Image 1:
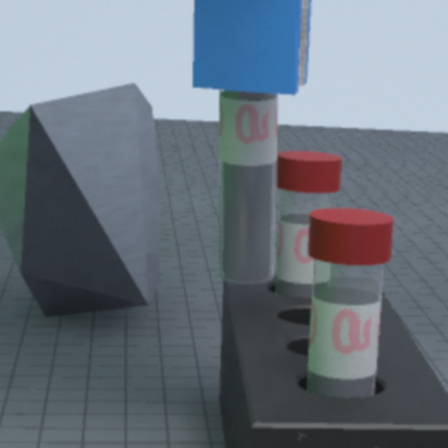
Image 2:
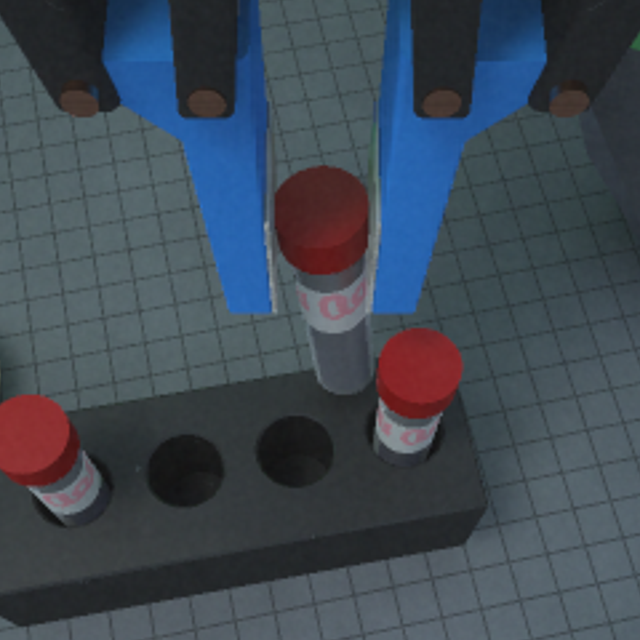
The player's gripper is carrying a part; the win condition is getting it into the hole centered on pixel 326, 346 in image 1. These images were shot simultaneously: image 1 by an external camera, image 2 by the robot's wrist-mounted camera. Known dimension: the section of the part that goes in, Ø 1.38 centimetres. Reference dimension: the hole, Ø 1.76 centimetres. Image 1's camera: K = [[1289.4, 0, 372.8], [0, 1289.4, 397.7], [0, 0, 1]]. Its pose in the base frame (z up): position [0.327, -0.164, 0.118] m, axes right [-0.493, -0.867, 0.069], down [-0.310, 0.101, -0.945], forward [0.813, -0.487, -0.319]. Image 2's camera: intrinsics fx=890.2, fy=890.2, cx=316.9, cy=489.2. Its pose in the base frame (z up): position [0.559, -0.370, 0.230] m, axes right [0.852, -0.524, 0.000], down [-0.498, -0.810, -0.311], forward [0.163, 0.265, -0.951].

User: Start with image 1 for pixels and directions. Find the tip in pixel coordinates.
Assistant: (246, 278)

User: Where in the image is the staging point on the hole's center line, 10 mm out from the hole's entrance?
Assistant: (328, 302)

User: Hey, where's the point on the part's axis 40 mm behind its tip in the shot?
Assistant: (248, 117)

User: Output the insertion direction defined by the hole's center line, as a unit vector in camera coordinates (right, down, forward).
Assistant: [-0.07, 0.95, 0.32]

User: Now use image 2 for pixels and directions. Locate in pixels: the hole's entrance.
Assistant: (185, 469)

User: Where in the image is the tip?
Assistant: (345, 369)

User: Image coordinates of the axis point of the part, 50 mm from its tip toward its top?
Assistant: (326, 245)

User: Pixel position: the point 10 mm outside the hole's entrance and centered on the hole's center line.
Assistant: (178, 453)

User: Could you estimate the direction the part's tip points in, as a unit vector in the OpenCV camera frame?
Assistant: [0.10, 0.32, 0.94]

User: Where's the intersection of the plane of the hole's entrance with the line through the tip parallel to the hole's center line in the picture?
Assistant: (344, 379)

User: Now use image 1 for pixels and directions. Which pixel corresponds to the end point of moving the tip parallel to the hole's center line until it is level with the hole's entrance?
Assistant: (245, 297)

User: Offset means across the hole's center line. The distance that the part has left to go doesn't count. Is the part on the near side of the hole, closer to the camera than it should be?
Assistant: No

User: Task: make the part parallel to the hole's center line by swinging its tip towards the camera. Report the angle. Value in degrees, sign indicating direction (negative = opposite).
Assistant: +6

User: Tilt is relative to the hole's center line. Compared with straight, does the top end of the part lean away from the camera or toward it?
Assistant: toward

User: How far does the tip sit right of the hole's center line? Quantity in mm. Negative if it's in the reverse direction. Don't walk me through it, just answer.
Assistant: -19

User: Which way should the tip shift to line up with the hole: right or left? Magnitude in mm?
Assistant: Right, 19 mm

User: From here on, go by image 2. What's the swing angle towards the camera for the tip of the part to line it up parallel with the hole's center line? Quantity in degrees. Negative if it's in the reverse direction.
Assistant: -2

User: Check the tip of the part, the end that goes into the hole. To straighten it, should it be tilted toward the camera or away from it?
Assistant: Away from it
